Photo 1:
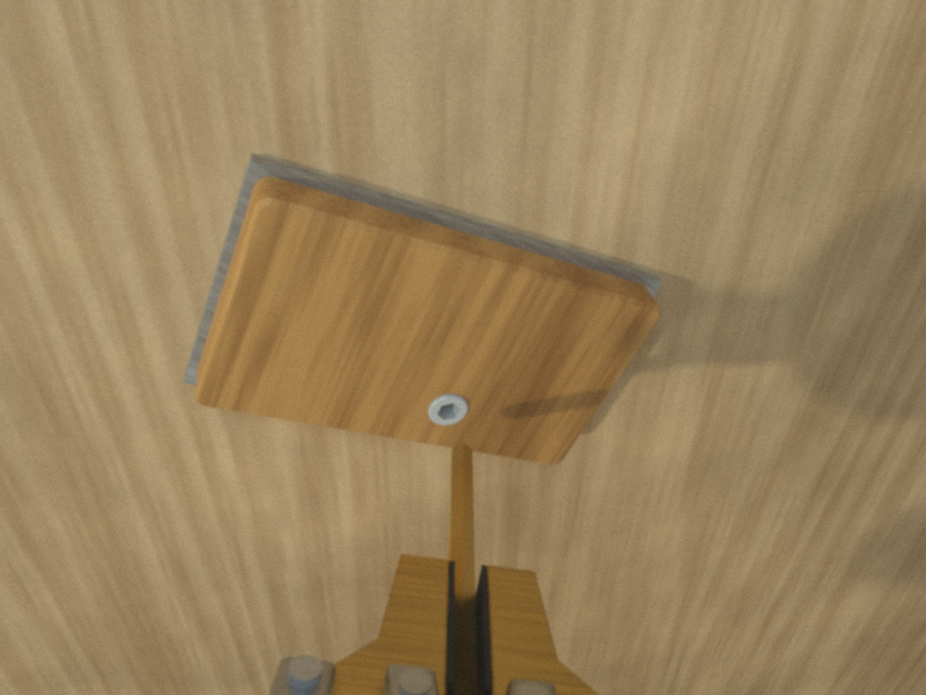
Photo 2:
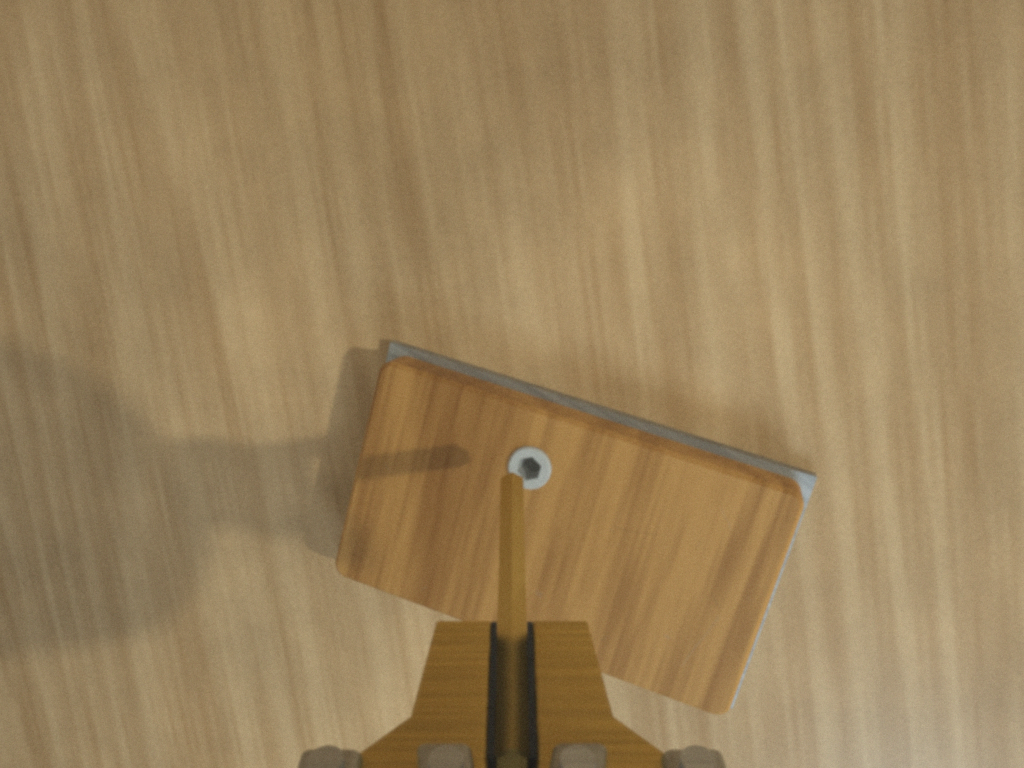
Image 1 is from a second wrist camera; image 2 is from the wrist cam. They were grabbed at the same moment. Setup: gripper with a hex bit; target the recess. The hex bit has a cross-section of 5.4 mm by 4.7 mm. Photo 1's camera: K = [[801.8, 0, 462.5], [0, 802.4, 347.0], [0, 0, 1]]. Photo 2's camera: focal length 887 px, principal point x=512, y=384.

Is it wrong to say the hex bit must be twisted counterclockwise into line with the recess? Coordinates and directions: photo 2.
Yes

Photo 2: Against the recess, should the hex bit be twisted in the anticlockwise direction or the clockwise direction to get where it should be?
clockwise

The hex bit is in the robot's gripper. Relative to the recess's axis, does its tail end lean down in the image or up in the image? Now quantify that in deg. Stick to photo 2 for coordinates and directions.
13° down

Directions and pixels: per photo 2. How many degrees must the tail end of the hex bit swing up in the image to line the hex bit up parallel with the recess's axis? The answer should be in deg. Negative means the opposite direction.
13

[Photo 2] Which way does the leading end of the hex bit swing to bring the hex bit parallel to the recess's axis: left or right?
Right

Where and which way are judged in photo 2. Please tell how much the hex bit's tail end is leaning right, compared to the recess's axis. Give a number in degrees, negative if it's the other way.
13

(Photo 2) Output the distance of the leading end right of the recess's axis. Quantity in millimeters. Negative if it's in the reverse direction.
-0.7

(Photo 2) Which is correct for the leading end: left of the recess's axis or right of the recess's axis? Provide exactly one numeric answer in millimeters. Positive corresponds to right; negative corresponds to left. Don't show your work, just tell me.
-0.7

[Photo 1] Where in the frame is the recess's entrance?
x=448, y=411

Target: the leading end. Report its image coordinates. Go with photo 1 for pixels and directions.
x=461, y=451

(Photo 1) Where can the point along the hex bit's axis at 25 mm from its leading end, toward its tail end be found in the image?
x=461, y=515

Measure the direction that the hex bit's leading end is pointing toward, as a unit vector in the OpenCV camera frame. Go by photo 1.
[0.00, -0.41, 0.91]

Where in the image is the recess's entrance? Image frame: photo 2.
x=528, y=468

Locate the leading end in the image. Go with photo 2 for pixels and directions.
x=512, y=482

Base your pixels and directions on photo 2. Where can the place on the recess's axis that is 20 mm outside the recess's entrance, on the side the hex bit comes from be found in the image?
x=507, y=495

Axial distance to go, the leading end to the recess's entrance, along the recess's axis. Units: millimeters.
13.0 mm

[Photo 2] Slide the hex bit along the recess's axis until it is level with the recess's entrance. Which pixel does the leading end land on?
x=525, y=465

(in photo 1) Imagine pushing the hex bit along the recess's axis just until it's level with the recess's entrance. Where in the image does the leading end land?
x=451, y=413

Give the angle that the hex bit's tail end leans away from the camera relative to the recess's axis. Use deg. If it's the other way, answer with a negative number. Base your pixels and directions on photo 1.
-17
